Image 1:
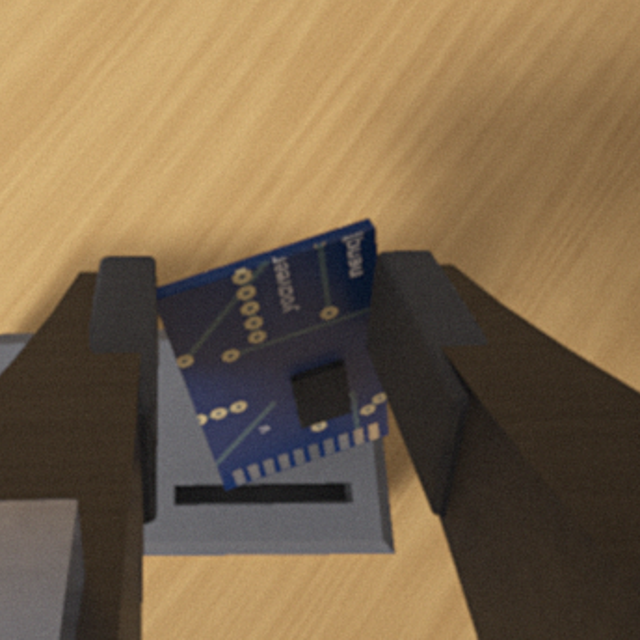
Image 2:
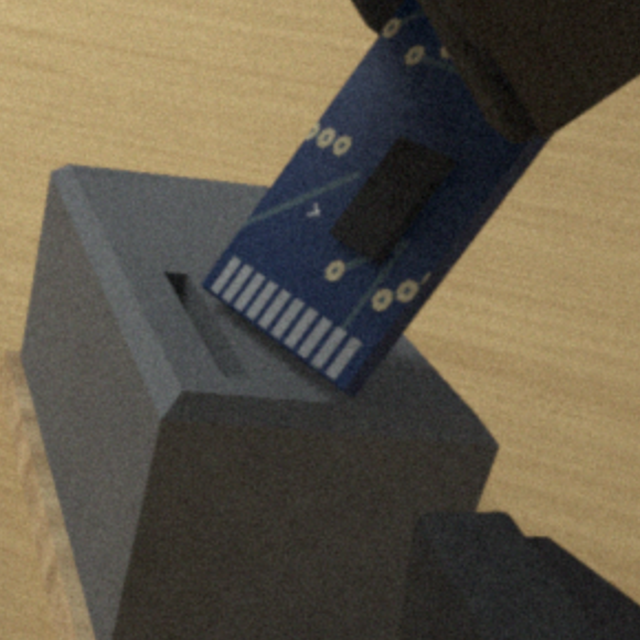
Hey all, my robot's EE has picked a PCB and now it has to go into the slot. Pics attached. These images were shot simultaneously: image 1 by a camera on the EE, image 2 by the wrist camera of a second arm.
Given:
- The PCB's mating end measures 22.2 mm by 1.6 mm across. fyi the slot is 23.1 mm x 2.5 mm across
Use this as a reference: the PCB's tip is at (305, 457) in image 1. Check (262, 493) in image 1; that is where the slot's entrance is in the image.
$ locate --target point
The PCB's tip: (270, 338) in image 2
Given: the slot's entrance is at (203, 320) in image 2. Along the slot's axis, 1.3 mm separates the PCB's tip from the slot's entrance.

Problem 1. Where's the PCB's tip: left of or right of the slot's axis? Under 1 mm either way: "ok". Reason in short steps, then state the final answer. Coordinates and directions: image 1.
Leading end at (305, 457), slot at (262, 493)
Gap along the axis ≈ 1.3 mm
Pushed straight in, it lands at (304, 457)
Its miss has a component of 43.7 px right
Scale that way ≈ 7.71 px/mm
Offset = 43.7 / 7.71 = 5.7 mm
So: right
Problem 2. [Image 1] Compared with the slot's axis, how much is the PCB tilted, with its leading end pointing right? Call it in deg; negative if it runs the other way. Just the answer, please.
9
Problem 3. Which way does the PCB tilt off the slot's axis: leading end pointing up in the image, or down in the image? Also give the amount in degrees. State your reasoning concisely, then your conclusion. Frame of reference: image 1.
Leading end at (305, 457)
30 mm back along its center line: (274, 313)
If it were straight, that would be at (338, 457)
The difference has a component of 147.6 px up in the image
At about 10.7 px/mm, that's 147.6 / 10.7 = 13.8 mm
Its rear end leans asin(13.8 / 30) = 27° that way, so its leading end points down in the image
So: 27° down
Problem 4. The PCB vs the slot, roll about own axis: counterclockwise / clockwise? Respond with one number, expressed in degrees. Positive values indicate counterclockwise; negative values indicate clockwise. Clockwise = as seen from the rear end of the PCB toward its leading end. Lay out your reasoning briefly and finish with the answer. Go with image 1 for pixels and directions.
Across its leading end, its midline runs from (224, 485) to (386, 430)
Matched to the slot, that would run from (221, 462) to (393, 452)
So it's rolled about 16° counterclockwise
So: 16
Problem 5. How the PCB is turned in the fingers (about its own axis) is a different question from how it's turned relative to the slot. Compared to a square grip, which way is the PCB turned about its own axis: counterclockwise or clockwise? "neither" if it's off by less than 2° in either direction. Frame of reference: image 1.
counterclockwise
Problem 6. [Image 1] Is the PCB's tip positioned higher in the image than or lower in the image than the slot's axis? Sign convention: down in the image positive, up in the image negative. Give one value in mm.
-4.4
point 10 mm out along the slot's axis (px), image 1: (266, 497)
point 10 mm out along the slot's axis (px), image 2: (227, 215)
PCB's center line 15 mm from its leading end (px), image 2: (376, 193)
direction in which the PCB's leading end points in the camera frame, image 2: [-0.57, 0.81, 0.17]
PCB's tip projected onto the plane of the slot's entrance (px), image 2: (266, 352)
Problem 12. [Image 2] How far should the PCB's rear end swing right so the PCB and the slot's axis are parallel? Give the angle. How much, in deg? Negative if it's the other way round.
-22
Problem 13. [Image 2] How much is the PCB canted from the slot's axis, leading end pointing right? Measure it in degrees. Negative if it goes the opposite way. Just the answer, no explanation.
-22
